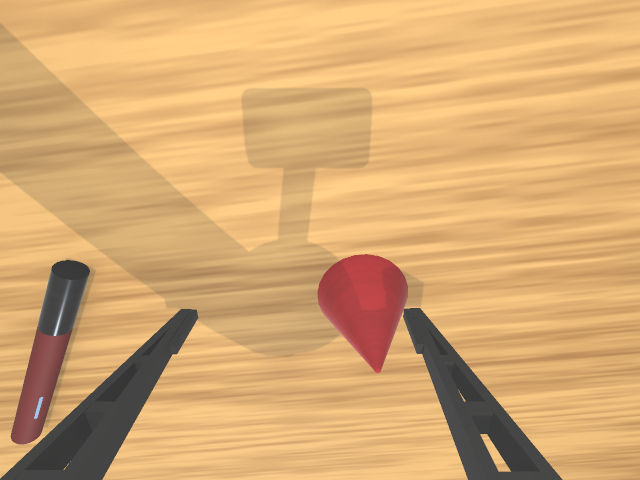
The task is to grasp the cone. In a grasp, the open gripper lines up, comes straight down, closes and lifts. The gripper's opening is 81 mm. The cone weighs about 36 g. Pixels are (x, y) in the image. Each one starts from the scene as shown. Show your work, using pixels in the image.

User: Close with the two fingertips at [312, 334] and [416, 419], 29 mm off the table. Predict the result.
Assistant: Way in: clear.
Between the pads: nothing. They close 8 mm to the side of it.
Answer: The fingers miss it, and close on air.

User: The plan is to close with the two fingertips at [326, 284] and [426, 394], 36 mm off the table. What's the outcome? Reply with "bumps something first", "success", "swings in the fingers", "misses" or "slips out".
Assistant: Way in: clear.
The fingers overlap it by 21 mm from their tips.
Width at the pads: 19 mm
Once gripped, the pads press on it about 25° from head-on.
Weight: about 36 g
Center of mass: [365, 310], 1 mm horizontally from the middle of where it's gripped
The pads can hold that.
Answer: success

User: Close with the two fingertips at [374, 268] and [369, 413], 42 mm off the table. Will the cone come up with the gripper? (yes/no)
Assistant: Way in: clear.
The fingers overlap it by 14 mm from their tips.
Width at the pads: 13 mm
Once gripped, the pads press on it about 25° from head-on.
Weight: about 36 g
Center of mass: [365, 310], 1 mm horizontally from the middle of where it's gripped
The pads can hold that.
Answer: yes

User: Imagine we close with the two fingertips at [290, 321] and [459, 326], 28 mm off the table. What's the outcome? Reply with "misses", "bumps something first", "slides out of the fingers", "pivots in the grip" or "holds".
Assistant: Way in: clear.
The fingers overlap it by 28 mm from their tips.
Width at the pads: 25 mm
Once gripped, the pads press on it about 25° from head-on.
Weight: about 36 g
Center of mass: [365, 310], 2 mm horizontally from the middle of where it's gripped
The pads can hold that.
Answer: holds
